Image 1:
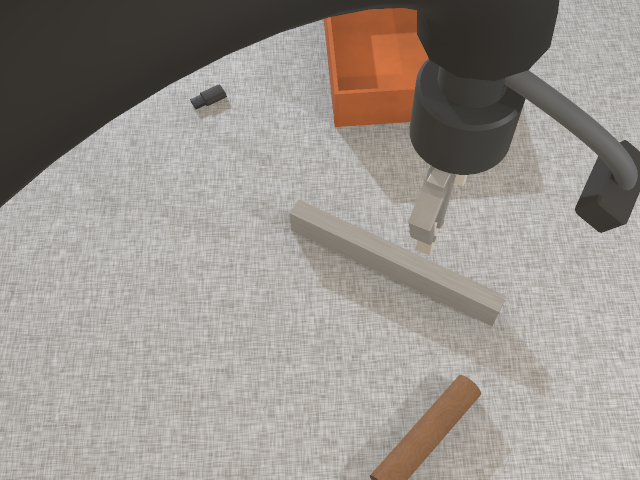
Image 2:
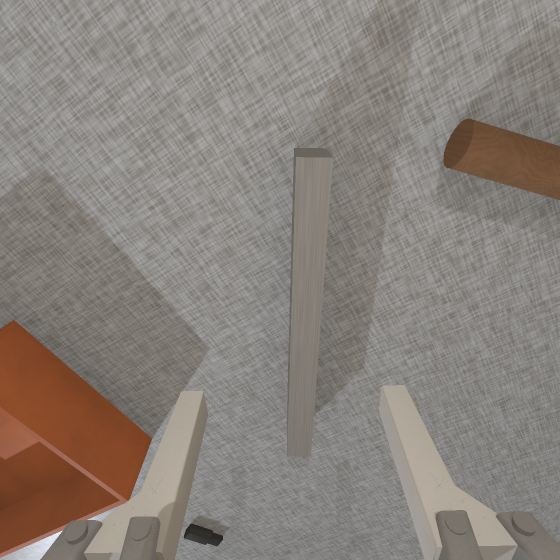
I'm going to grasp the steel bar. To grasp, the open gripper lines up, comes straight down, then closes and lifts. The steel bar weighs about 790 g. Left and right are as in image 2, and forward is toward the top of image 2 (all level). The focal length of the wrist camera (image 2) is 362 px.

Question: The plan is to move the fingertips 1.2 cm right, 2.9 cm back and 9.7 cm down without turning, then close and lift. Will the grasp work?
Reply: Yes.

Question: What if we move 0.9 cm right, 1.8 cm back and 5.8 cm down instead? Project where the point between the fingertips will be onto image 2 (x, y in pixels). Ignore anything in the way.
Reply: [306, 342]

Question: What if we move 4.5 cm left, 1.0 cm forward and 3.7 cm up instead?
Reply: [115, 485]
